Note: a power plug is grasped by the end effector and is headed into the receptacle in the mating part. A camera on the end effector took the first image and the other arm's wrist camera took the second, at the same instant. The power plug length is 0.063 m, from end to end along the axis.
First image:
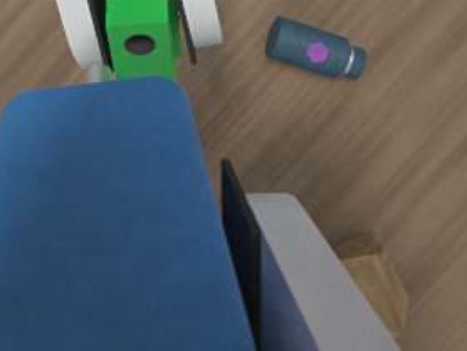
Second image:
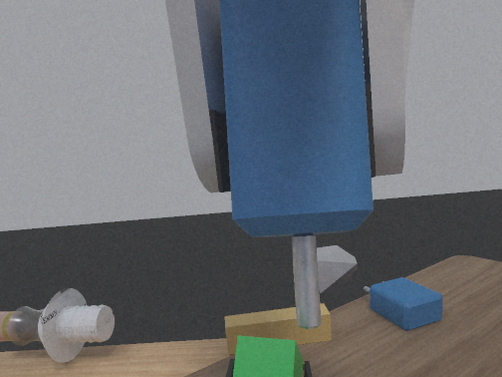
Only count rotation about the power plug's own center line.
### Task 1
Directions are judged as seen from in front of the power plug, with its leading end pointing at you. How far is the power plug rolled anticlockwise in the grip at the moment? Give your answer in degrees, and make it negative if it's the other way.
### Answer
-7
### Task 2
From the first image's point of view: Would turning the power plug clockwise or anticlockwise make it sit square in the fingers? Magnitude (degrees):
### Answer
7° clockwise
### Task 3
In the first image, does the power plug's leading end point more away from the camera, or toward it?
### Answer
Away
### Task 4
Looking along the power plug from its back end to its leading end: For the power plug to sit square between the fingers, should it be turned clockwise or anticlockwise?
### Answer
Clockwise
